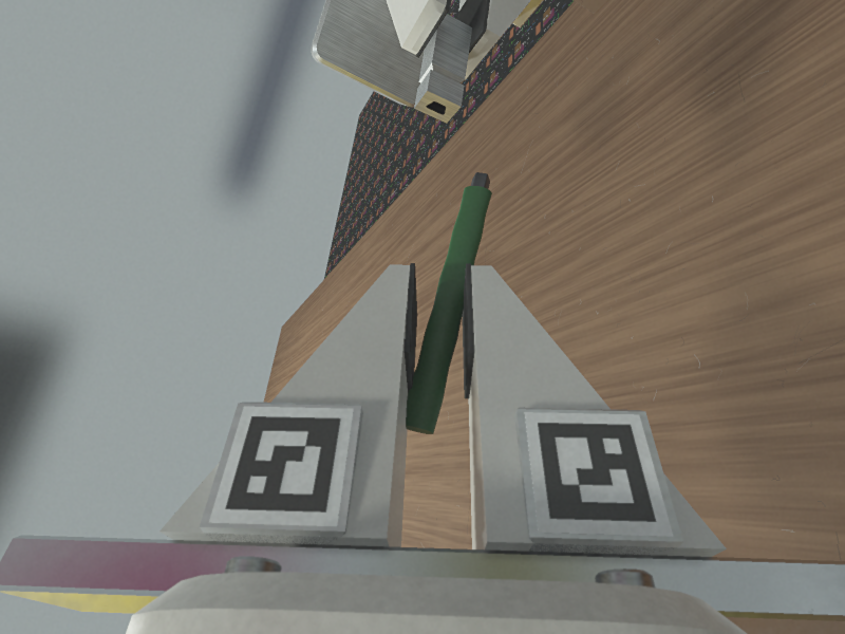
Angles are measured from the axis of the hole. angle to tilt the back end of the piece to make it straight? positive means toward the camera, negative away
-12°

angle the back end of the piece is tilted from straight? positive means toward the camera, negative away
+12°

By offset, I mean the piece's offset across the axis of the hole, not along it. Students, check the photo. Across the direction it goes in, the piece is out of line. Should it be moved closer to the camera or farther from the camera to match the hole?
Closer

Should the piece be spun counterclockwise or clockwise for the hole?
Clockwise

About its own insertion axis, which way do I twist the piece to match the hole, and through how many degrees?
Clockwise, through 31 degrees.

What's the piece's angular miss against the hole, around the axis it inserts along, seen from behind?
31 degrees counterclockwise

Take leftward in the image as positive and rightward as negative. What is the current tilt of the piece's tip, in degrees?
-6°

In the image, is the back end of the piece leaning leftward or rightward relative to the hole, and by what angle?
Leftward, 6°

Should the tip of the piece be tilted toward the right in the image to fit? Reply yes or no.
no

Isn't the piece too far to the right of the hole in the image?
Yes

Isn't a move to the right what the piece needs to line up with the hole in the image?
No

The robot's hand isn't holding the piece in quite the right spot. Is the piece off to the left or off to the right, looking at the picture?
It's off to the right.
